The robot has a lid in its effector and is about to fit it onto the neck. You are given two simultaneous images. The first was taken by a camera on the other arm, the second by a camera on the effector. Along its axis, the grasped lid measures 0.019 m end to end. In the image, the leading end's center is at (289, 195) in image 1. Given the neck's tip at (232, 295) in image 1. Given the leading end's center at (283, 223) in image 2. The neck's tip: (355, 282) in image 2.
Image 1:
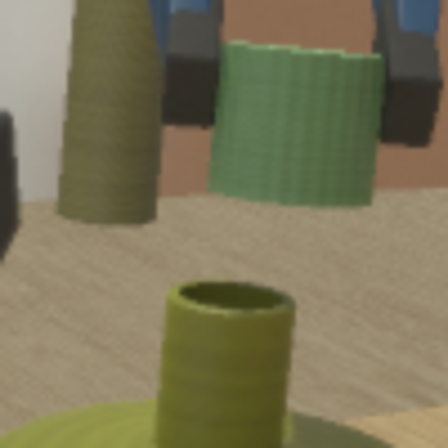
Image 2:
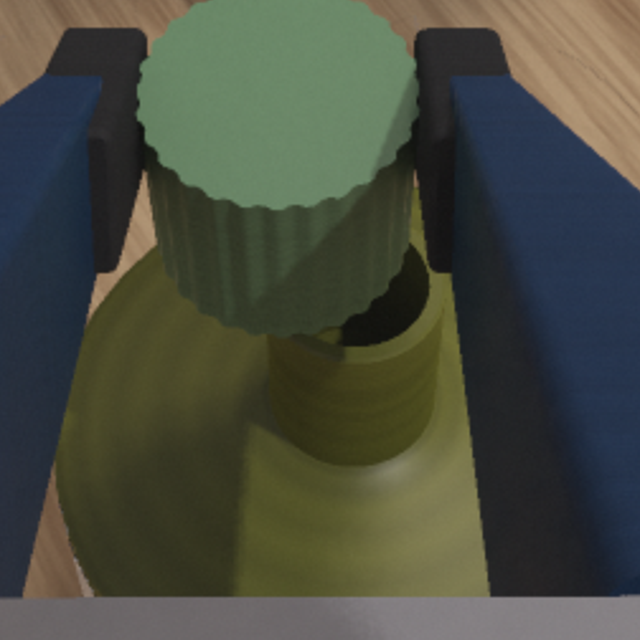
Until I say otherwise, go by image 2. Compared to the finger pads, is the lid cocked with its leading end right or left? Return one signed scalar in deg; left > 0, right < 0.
0

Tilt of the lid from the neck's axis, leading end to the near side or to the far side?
Far side

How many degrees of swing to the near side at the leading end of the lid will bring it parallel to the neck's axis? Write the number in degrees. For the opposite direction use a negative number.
4

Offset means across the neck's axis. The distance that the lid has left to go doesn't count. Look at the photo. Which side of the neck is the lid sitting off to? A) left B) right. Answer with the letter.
A

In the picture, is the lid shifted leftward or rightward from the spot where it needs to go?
It's shifted leftward.

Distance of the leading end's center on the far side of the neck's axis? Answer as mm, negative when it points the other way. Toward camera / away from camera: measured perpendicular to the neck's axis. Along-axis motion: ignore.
-3

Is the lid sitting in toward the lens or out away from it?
in
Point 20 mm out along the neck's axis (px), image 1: (247, 139)
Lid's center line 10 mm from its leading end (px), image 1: (297, 117)
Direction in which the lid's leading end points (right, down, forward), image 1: [-0.10, 0.99, 0.04]
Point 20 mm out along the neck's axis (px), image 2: (359, 143)
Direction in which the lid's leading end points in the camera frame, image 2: [-0.01, 0.64, 0.77]
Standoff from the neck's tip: 13 mm
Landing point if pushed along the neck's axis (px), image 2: (286, 308)
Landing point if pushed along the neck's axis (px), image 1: (280, 293)

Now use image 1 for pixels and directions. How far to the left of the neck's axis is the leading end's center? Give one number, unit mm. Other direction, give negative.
-6

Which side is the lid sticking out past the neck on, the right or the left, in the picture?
right
